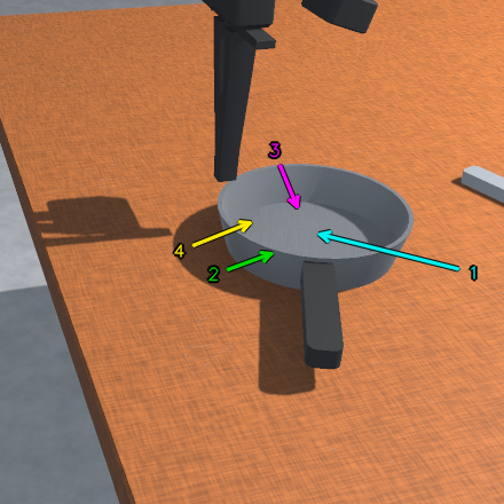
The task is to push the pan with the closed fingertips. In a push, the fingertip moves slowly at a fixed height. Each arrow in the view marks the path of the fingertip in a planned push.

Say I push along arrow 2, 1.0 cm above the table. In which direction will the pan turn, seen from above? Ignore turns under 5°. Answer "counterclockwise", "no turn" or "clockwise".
no turn

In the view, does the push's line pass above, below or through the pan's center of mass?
Through it

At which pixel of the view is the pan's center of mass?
[311, 237]

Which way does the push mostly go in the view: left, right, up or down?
right

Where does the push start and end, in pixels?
From [228, 269] to [271, 253]
